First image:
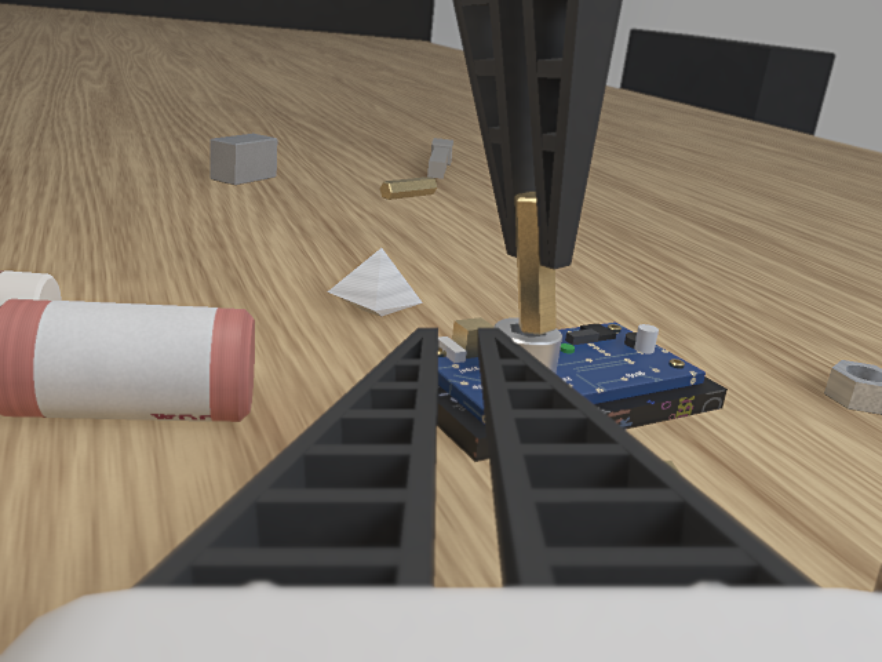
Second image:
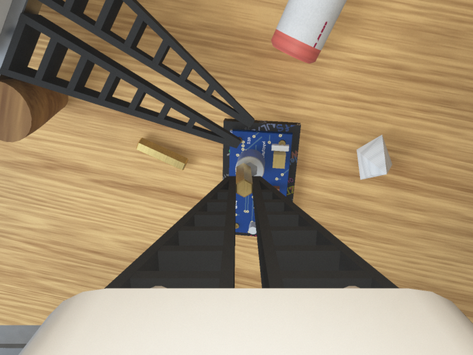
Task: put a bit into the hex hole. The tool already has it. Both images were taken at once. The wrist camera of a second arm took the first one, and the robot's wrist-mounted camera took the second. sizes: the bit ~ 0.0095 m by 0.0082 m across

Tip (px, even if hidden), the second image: [243, 170]
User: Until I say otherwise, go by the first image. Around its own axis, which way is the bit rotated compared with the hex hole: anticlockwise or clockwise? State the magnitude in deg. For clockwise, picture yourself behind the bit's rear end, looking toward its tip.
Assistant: 2 deg anticlockwise
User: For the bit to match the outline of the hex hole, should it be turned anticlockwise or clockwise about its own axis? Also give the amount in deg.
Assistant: 2 deg clockwise
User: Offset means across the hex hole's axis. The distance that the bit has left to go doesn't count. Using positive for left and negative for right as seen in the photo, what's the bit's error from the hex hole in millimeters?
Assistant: -2.1 mm
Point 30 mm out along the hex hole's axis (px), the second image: [244, 193]
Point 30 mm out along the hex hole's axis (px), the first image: [546, 208]
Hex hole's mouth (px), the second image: [249, 170]
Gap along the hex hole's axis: 0.0017 m
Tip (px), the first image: [537, 328]
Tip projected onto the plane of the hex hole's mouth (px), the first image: [536, 335]
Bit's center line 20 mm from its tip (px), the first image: [535, 247]
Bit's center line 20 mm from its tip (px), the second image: [243, 181]
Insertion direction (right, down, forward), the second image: [0.11, -0.41, 0.91]
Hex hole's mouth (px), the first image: [528, 329]
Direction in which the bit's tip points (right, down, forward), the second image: [0.00, -0.29, 0.96]
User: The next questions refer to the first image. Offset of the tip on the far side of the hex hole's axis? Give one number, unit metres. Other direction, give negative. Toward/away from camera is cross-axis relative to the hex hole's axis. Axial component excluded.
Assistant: -0.0028
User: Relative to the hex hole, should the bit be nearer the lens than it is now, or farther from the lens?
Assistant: Farther
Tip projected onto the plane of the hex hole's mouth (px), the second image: [243, 169]
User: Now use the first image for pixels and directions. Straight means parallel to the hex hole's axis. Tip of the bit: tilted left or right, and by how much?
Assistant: Right by 10°
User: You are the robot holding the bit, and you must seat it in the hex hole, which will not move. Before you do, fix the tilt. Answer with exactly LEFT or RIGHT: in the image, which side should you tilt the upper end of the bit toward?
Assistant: RIGHT
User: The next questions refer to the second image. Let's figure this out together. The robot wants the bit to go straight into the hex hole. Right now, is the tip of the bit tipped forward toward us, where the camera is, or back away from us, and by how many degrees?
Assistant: Back away from us, 9 degrees.
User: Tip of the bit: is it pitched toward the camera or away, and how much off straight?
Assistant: Away, 9°
